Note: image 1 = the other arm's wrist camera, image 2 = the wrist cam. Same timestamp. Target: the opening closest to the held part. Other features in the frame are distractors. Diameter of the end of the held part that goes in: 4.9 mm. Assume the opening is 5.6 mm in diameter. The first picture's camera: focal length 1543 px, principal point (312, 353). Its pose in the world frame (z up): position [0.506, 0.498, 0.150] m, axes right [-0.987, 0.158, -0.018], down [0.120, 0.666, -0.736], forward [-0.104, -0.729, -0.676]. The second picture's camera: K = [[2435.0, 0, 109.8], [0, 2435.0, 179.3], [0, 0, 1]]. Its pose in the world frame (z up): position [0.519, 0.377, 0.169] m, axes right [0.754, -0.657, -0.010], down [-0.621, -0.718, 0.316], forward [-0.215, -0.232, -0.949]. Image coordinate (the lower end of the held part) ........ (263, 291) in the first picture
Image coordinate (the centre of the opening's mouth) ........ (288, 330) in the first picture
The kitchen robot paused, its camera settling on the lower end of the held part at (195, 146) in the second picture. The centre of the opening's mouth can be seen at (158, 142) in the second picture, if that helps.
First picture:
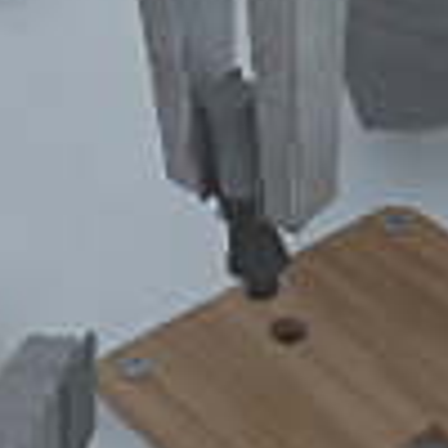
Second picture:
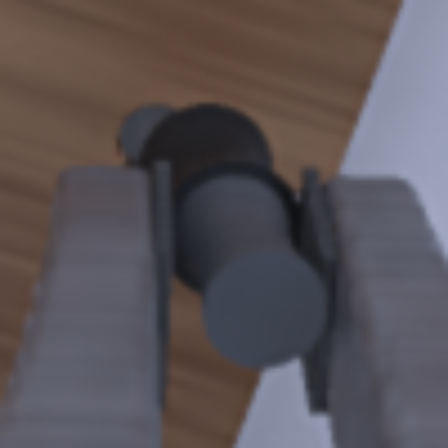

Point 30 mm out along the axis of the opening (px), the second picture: (162, 296)
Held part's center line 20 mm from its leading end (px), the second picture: (236, 243)
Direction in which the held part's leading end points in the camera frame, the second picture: [-0.09, -0.30, 0.95]
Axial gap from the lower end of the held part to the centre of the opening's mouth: 7.7 mm
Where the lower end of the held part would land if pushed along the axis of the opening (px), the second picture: (193, 113)
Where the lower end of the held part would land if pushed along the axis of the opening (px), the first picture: (265, 333)

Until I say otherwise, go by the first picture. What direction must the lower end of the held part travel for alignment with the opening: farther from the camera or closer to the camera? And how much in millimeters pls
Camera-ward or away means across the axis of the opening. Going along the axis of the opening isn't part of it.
0.4 mm farther

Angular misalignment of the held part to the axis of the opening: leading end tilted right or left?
Right

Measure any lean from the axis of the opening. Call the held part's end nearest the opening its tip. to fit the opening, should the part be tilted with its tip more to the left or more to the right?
left

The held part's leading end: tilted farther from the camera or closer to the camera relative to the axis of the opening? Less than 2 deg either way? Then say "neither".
Closer

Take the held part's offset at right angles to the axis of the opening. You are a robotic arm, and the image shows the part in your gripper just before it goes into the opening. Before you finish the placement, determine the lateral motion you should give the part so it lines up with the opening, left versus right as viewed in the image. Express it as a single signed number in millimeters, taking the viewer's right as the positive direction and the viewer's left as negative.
+3.3 mm

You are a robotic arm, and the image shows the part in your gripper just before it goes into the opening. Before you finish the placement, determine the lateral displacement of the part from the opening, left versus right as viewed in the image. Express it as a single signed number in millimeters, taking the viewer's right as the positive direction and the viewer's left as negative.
-3.3 mm
